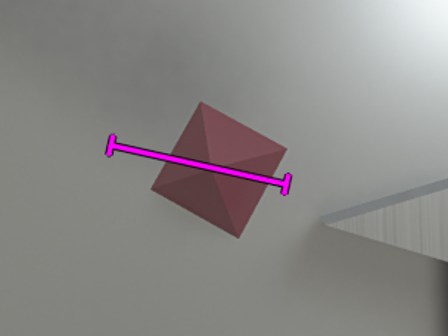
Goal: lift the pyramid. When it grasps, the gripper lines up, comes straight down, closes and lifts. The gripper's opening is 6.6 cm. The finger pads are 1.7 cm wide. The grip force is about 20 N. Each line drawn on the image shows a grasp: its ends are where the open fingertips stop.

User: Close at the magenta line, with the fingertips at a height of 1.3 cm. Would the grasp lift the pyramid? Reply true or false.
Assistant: false
